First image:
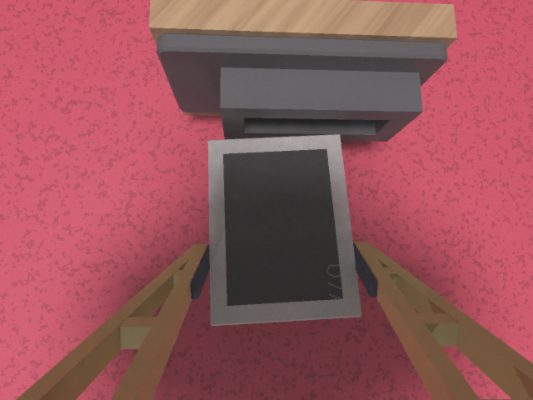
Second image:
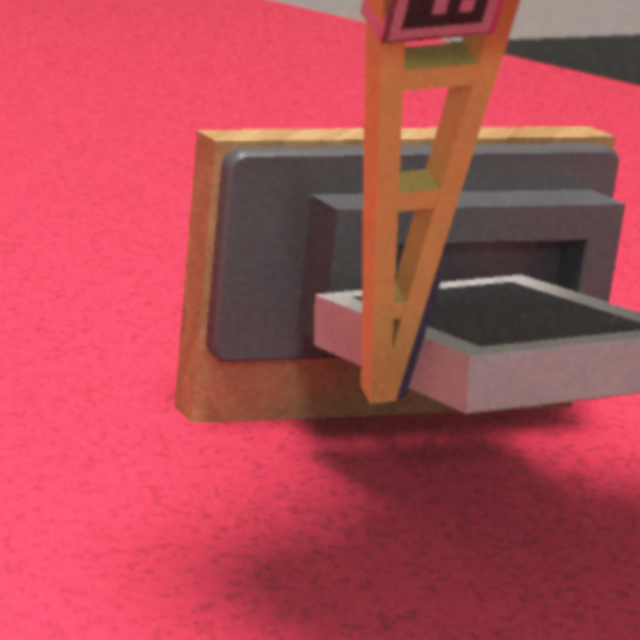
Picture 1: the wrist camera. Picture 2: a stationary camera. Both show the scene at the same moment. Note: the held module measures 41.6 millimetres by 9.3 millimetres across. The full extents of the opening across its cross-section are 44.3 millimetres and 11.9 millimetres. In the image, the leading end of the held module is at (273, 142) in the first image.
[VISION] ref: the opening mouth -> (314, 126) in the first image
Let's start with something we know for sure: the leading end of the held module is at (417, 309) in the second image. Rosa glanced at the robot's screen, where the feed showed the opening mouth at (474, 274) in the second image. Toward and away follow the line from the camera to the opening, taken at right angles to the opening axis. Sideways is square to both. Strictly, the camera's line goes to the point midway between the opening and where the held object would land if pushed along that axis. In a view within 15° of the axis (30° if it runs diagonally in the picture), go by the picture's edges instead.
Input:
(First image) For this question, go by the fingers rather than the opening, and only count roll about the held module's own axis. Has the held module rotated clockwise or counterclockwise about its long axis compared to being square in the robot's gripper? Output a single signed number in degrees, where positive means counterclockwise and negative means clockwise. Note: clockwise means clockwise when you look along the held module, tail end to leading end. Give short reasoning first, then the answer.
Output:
Across its leading end, its midline runs from (210, 145) to (336, 139)
Square in the fingers, that would run from (210, 146) to (337, 139)
So it's rolled about 2° clockwise
Final answer: -2

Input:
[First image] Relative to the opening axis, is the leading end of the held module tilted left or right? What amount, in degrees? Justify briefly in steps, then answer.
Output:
Leading end at (273, 142)
50 mm back along its center line: (284, 301)
If it were straight, that would be at (276, 300)
The difference has a component of 8.8 px right
At about 3.37 px/mm, that's 8.8 / 3.37 = 2.6 mm
Its tail end leans asin(2.6 / 50) = 3° that way, so its leading end points left
Final answer: 3° left

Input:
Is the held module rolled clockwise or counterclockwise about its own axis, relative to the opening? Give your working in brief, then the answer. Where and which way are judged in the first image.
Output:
Across its leading end, its midline runs from (210, 145) to (336, 139)
Matched to the opening, that would run from (209, 144) to (336, 141)
So it's rolled about 3° counterclockwise
Final answer: Counterclockwise

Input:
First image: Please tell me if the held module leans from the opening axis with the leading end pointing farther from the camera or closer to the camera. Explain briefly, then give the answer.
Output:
If it were straight, the held module would be seen about 71° from end-on
It's seen about 66° from end-on
Its tail end leans 71 - 66 = 5° closer to the camera, so its leading end points farther from the camera
Final answer: Farther

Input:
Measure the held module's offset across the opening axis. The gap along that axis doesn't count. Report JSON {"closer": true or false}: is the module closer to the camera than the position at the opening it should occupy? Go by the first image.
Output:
{"closer": false}

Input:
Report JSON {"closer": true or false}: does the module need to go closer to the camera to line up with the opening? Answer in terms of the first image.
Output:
{"closer": true}

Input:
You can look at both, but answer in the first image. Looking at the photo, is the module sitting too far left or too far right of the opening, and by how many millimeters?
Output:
Too far left, 13.3 mm
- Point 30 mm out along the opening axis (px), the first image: (318, 221)
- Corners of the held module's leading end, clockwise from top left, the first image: (207, 139), (339, 133), (334, 145), (211, 151)
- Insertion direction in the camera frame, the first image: [-0.01, -0.98, 0.18]
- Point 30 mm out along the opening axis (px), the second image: (556, 319)
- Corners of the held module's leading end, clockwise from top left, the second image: (314, 294), (519, 274), (517, 323), (313, 344)
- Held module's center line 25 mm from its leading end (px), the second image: (488, 335)
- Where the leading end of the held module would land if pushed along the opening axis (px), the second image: (409, 304)
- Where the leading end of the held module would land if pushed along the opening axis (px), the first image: (273, 132)

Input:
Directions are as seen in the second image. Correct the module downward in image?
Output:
No

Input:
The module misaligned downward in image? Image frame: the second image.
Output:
Yes
